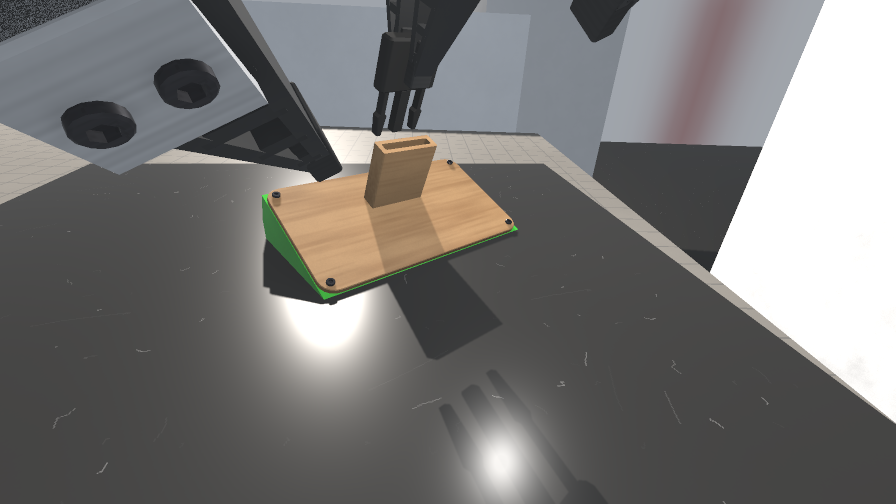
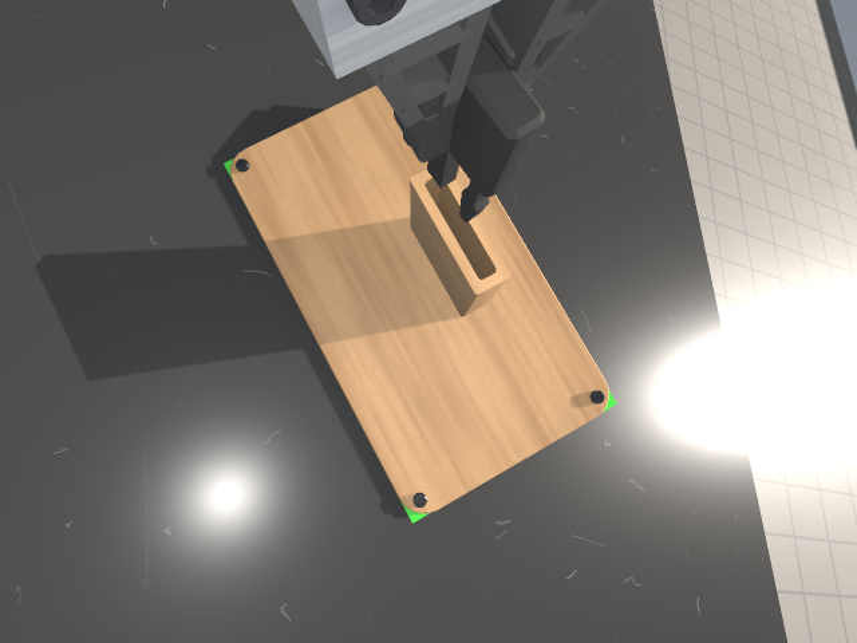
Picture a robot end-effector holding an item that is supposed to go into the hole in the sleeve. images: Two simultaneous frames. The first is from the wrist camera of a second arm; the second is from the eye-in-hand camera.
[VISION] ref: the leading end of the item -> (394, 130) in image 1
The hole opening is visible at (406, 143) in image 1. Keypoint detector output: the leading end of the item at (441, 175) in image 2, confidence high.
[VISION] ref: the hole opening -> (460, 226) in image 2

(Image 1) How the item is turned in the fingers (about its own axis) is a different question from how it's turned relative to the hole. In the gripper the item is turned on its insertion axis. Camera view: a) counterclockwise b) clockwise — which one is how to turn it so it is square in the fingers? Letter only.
b
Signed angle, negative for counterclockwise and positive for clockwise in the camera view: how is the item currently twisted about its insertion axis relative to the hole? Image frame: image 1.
-7°
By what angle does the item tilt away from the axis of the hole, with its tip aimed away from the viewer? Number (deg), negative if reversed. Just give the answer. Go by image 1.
-1
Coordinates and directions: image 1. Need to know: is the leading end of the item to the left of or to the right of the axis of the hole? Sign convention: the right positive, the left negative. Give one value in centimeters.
-0.8
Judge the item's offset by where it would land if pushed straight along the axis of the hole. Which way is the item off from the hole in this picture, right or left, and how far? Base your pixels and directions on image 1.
Left, 8 mm
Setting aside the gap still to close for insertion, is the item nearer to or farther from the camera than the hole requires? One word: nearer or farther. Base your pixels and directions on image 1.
nearer
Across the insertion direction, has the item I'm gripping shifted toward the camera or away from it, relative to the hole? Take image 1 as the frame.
It has shifted toward the camera.
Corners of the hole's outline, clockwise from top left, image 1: (381, 144), (425, 138), (431, 143), (386, 150)
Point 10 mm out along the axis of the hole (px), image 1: (411, 127)
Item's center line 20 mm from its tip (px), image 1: (402, 93)
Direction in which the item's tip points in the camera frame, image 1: [-0.28, 0.69, 0.67]
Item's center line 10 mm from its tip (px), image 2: (444, 155)
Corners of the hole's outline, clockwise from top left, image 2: (423, 182), (440, 173), (498, 271), (479, 281)
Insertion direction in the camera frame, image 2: [-0.03, 0.14, 0.99]
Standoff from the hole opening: 1.0 cm
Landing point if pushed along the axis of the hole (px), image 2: (438, 191)
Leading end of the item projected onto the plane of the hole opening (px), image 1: (390, 146)
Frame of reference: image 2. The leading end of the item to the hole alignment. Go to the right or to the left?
Right
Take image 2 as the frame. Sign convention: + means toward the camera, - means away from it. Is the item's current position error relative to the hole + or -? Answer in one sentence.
The error is -.
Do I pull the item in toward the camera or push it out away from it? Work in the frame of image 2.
Pull it in toward the camera, 8 mm.
